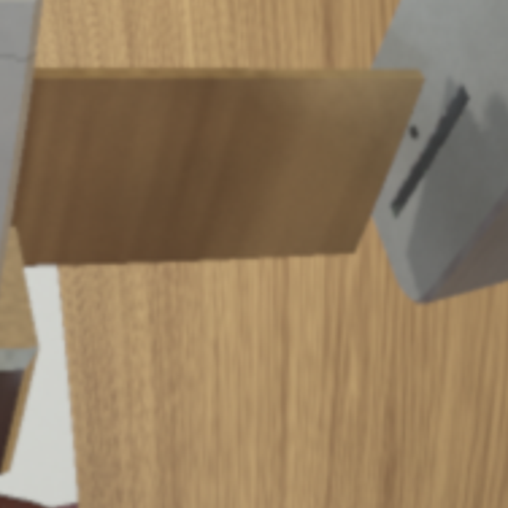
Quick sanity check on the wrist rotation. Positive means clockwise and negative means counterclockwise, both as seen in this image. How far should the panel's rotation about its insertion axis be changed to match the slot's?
17°
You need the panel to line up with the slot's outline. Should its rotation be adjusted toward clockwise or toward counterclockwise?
It should be adjusted toward clockwise.
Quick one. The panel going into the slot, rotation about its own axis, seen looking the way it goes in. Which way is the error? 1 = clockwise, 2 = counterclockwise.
2
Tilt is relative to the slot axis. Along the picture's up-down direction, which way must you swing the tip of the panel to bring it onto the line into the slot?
Upward
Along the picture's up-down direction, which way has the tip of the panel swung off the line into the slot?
Downward
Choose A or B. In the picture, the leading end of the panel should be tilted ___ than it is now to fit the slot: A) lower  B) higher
B
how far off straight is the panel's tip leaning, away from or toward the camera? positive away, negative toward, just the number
+4°
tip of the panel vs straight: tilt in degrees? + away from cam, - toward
+4°
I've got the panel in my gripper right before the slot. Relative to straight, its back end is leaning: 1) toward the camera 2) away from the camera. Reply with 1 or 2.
1
